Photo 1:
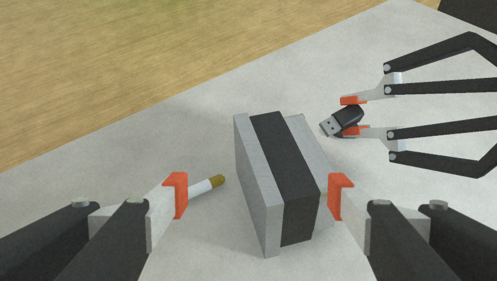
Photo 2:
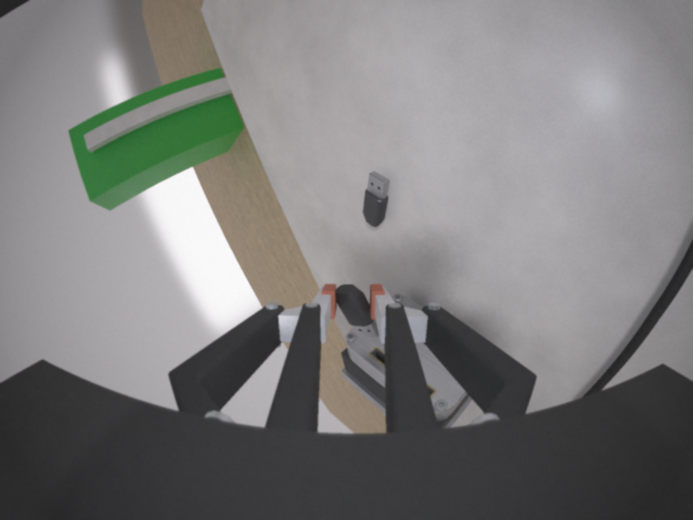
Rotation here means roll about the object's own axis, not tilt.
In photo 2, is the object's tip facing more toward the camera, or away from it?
away

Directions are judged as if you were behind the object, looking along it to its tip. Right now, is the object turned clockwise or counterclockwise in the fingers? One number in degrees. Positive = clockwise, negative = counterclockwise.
24
